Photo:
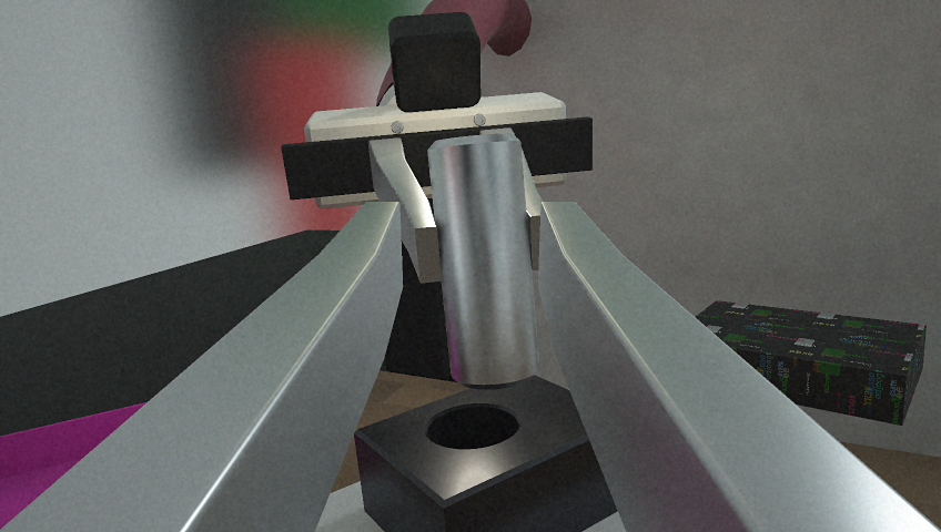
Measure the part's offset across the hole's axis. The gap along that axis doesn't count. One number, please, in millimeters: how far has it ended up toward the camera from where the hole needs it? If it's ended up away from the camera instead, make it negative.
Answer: -5.2 mm
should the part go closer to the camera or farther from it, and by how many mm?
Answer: closer to the camera, 5.2 mm
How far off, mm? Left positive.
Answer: -7.2 mm
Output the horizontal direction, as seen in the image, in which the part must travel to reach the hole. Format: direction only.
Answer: left
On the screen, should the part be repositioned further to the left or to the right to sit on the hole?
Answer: It should be repositioned further to the left.
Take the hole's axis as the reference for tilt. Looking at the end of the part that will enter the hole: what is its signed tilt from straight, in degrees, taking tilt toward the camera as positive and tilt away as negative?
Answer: 5°
